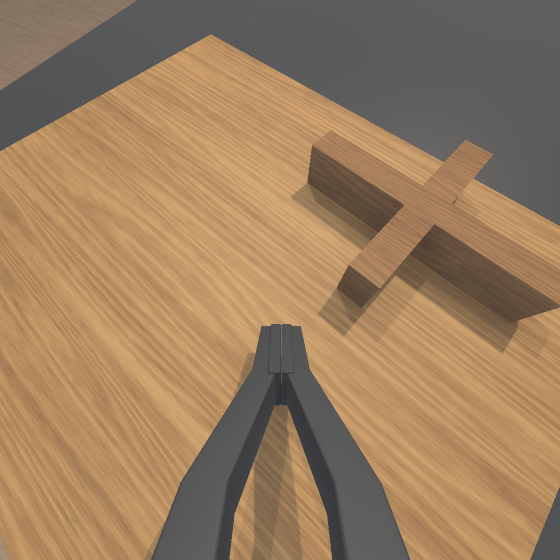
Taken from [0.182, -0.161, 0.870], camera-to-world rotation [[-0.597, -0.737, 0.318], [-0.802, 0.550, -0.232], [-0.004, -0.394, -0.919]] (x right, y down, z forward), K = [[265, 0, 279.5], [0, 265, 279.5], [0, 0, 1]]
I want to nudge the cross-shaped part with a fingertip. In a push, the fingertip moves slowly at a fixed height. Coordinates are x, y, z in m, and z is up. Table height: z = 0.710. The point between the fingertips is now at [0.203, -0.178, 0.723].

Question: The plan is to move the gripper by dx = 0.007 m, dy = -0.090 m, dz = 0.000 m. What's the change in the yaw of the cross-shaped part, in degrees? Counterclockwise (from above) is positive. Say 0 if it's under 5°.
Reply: 0
